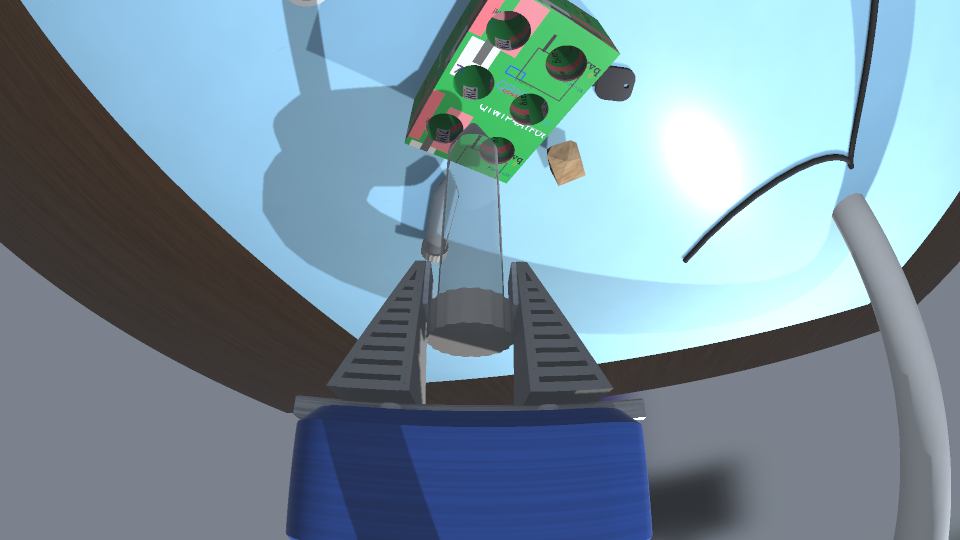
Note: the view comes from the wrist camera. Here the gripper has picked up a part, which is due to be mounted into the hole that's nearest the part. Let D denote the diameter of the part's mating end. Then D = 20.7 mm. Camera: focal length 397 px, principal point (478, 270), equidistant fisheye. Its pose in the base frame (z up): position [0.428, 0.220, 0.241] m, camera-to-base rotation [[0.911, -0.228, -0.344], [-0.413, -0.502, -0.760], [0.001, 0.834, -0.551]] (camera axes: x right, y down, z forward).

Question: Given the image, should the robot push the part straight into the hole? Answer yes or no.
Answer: Yes. It's lined up and straight, so push it straight in.
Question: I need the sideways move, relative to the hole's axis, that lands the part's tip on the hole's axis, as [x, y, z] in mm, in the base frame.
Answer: [-0.3, -0.2, 0.0]
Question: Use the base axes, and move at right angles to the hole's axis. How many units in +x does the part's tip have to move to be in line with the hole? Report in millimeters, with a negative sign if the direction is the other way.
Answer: 0
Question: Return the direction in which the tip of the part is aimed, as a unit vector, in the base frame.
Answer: [0.00, 0.00, -1.00]
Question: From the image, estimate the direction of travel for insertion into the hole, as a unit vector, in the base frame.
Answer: [0.00, 0.00, -1.00]
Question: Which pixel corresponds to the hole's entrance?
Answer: (473, 82)
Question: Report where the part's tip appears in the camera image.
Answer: (473, 127)
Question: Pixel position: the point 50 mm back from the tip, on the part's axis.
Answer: (472, 208)
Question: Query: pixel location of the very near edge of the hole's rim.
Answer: (473, 65)
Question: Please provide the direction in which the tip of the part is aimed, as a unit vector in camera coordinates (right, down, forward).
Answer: [0.00, -0.83, 0.55]
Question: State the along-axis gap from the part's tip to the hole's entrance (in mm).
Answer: 42 mm
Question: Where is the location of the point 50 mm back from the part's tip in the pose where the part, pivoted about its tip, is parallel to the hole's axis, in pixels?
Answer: (472, 208)
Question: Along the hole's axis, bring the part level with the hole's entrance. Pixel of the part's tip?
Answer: (473, 82)
